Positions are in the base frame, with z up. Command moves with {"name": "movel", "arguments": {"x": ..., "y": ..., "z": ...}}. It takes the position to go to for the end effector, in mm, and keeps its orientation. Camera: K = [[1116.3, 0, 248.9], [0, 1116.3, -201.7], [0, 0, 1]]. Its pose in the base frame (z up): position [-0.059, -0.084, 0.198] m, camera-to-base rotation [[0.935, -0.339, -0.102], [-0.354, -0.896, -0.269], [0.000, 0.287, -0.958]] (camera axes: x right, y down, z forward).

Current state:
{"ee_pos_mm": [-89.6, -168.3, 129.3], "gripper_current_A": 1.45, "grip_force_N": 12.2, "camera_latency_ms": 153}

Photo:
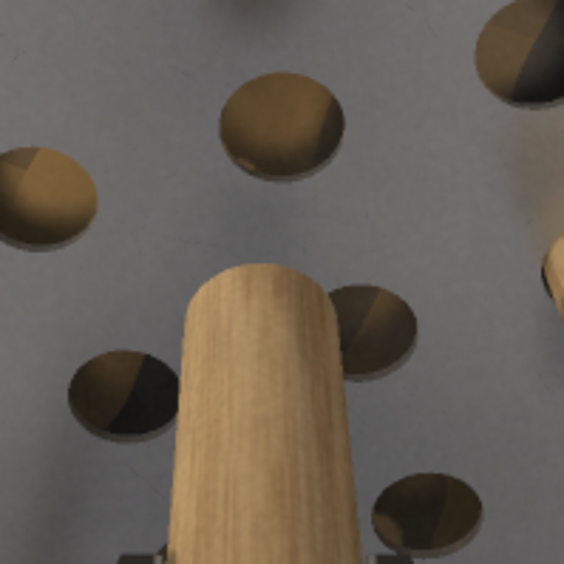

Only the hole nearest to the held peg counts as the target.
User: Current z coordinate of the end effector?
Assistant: 129.3 mm
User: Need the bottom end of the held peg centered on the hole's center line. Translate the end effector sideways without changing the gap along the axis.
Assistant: {"name": "movel", "arguments": {"x": -87.1, "y": -171.4, "z": 129.3}}
